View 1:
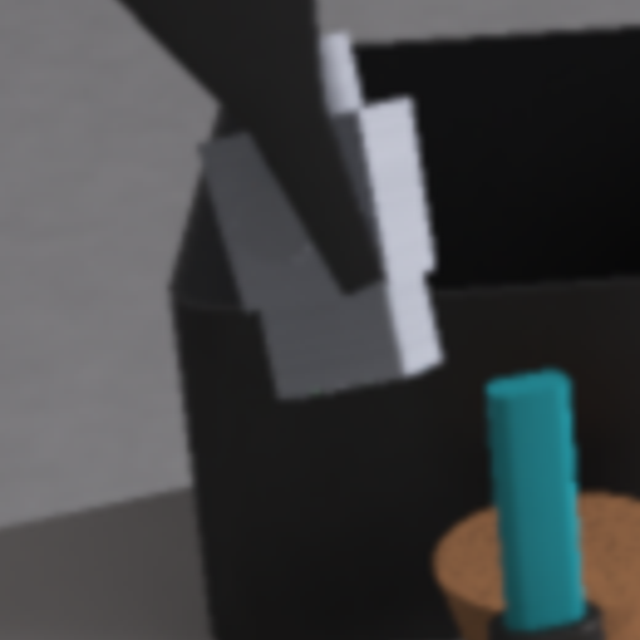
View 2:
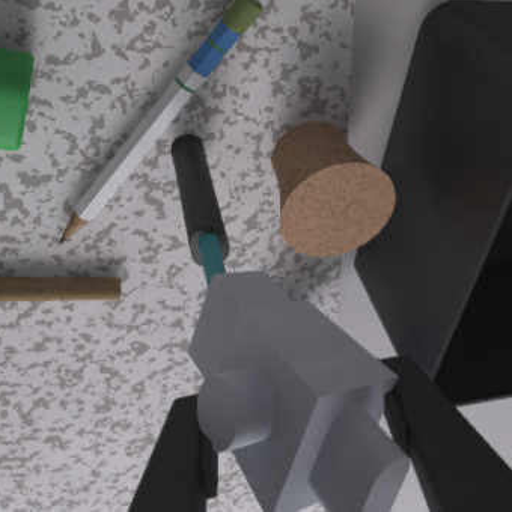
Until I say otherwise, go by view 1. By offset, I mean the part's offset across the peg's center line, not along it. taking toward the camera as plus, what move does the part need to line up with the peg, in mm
-4.5 mm

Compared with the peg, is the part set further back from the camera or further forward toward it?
Further forward

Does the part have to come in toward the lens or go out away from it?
out

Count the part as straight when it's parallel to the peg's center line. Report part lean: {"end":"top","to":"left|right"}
{"end":"top","to":"left"}

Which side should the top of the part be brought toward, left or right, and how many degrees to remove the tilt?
Right, 7°

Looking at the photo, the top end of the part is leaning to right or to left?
left

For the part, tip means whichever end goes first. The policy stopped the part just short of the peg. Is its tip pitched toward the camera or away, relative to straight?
Its tip is pitched toward the camera.

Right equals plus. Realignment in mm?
26.9 mm
